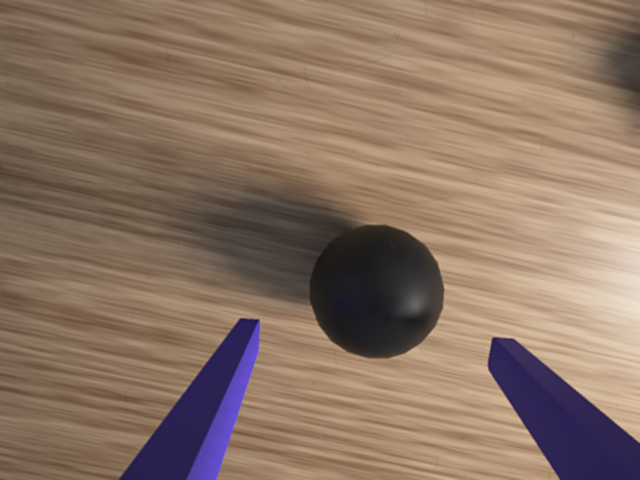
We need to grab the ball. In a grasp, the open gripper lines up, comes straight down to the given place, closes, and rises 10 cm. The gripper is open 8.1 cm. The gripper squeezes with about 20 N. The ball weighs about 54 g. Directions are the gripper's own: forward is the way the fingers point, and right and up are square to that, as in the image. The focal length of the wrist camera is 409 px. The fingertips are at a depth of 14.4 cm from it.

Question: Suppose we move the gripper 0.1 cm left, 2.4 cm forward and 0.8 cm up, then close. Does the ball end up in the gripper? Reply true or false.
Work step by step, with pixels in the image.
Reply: Open fingertips: (268, 288) and (467, 303)
Their height above the table: 3.5 cm
Way in: clear.
The fingers overlap it by 2.1 cm from their tips.
Width at the pads: 5.3 cm
Once gripped, the pads press on it about 10° from head-on.
Weight: about 54 g
Center of mass: (375, 290), 0.0 cm horizontally from the middle of where it's gripped
The pads can hold that.
Answer: true

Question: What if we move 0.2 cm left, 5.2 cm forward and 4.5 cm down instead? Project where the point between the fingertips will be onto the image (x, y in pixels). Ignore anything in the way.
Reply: (350, 377)

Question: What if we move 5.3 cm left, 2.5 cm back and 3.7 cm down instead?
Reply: (201, 474)

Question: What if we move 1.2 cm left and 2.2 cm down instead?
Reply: (334, 396)

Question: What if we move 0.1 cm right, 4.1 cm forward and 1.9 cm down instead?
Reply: (361, 338)
